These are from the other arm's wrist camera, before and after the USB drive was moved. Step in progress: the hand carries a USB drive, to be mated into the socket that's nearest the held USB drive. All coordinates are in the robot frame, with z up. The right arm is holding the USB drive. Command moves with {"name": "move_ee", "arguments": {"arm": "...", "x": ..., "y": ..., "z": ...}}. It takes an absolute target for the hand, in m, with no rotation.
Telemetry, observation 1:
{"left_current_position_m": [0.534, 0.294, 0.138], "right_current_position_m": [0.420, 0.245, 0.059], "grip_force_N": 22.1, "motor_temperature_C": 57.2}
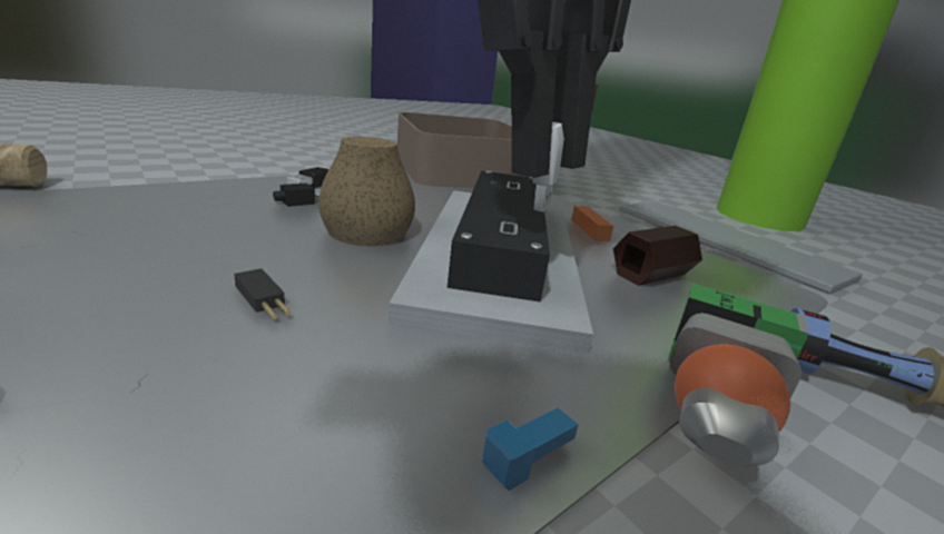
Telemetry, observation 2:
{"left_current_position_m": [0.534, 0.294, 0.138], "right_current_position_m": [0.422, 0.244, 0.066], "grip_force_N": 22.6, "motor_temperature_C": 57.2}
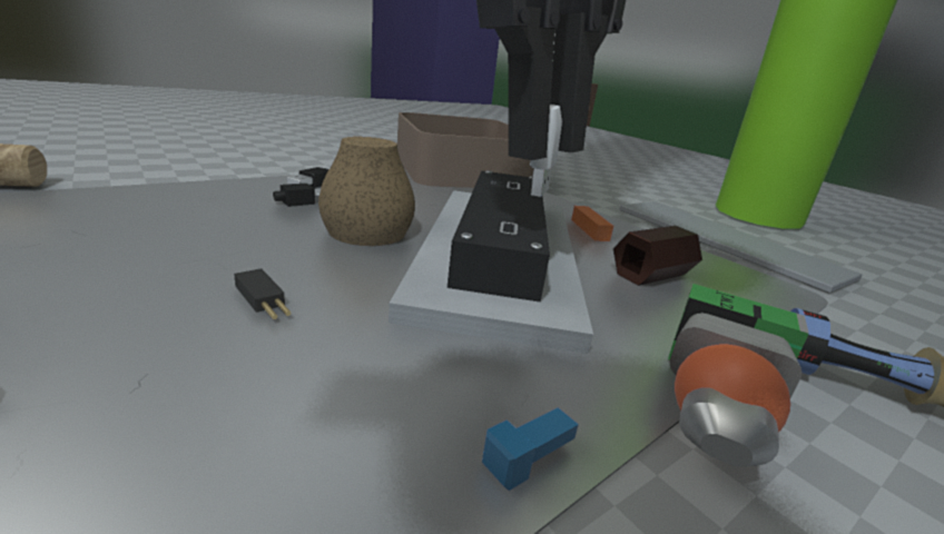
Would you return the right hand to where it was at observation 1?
{"name": "move_ee", "arguments": {"arm": "right", "x": 0.420, "y": 0.245, "z": 0.059}}
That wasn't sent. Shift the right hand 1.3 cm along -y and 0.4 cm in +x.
{"name": "move_ee", "arguments": {"arm": "right", "x": 0.426, "y": 0.231, "z": 0.066}}
